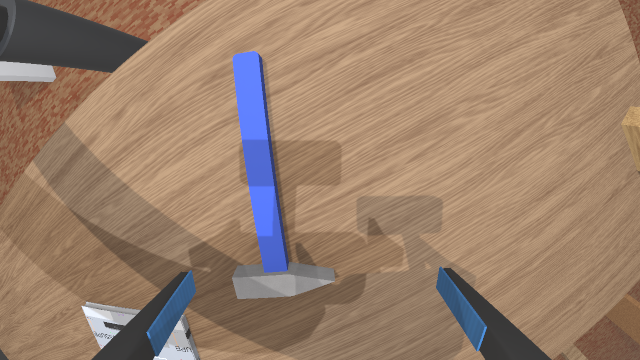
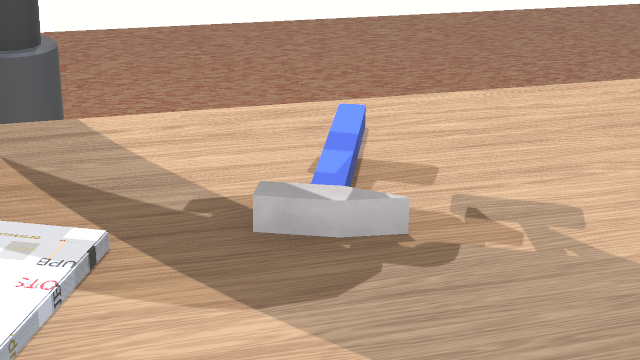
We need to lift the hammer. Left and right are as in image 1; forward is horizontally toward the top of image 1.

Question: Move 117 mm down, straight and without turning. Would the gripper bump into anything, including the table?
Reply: No.
